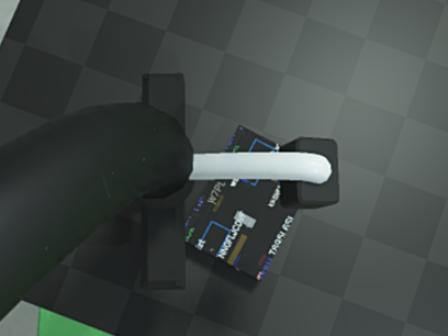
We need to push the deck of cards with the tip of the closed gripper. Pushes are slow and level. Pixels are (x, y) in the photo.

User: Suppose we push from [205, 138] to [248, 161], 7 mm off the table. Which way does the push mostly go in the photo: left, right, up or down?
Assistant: right

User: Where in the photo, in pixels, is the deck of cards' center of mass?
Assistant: [249, 203]

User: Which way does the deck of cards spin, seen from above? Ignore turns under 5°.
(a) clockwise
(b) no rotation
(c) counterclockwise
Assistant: a
